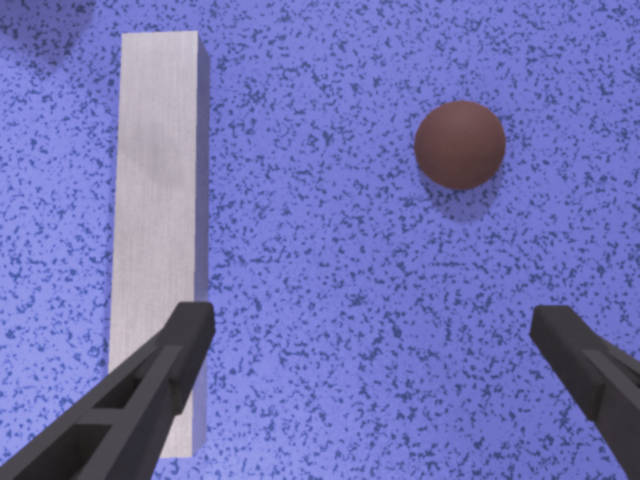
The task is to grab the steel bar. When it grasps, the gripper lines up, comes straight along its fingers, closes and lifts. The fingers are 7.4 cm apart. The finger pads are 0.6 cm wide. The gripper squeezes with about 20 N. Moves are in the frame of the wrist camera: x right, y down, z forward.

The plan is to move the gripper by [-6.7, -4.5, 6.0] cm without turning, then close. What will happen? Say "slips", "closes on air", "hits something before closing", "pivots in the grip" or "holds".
holds

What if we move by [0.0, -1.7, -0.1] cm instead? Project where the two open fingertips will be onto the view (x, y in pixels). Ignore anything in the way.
[214, 245] and [532, 247]

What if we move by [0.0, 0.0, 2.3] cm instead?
[232, 305] and [495, 307]
